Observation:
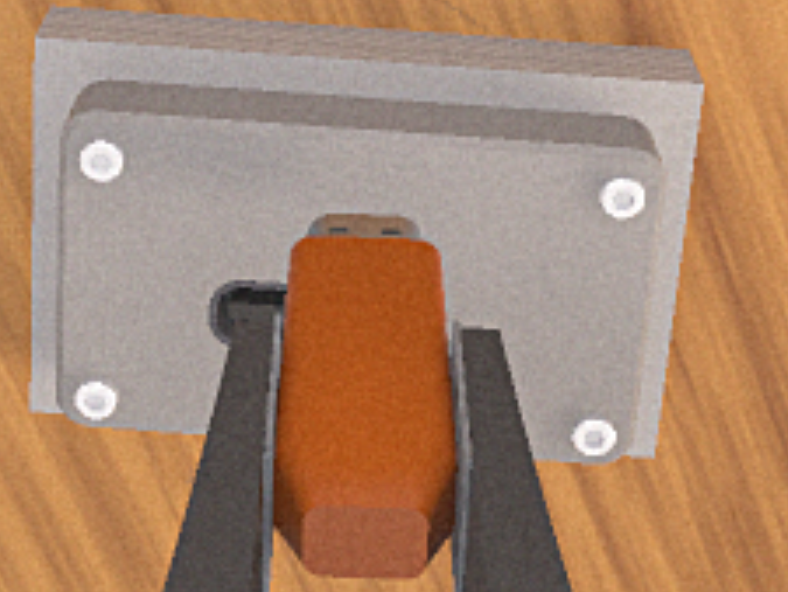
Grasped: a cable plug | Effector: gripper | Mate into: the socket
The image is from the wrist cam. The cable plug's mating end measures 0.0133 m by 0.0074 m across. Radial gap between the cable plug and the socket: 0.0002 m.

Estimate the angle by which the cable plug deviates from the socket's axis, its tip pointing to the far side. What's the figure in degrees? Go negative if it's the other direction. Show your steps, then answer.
Tip at [364, 240]
30 mm back along its center line: [364, 419]
If it were straight, that would be at [360, 404]
The difference has a component of 15.4 px to the far side
At about 8.88 px/mm, that's 15.4 / 8.88 = 1.7 mm
Its tail end leans asin(1.7 / 30) = 3° that way, so its tip points to the near side
So: -3
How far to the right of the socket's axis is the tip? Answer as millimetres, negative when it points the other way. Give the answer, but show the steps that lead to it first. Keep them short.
Tip at [364, 240], socket at [271, 317]
Gap along the axis ≈ 7.5 mm
Pushed straight in, it lands at [365, 207]
Its miss has a component of 85.1 px right
Scale that way ≈ 8.23 px/mm
Offset = 85.1 / 8.23 = 10.3 mm
So: 10.3
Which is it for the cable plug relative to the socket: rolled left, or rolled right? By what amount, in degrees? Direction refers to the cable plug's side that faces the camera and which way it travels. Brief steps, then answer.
Across its tip, its midline runs from [306, 238] to [421, 242]
Matched to the socket, that would run from [307, 237] to [421, 244]
So it's rolled about 2° left
So: 2° left
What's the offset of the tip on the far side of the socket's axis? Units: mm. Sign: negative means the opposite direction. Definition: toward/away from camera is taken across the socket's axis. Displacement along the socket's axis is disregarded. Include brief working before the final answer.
Tip at [364, 240], socket at [271, 317]
Gap along the axis ≈ 7.5 mm
Pushed straight in, it lands at [365, 207]
Its miss has a component of 116.3 px to the near side
Scale that way ≈ 7.31 px/mm
Offset = 116.3 / 7.31 = 15.9 mm
So: -15.9
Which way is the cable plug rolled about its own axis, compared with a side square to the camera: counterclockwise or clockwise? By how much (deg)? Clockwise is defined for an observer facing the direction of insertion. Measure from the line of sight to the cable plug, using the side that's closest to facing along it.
2° clockwise
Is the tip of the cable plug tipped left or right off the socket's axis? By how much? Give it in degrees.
1° left
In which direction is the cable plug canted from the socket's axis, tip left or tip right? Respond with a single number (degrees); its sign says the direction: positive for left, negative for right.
1
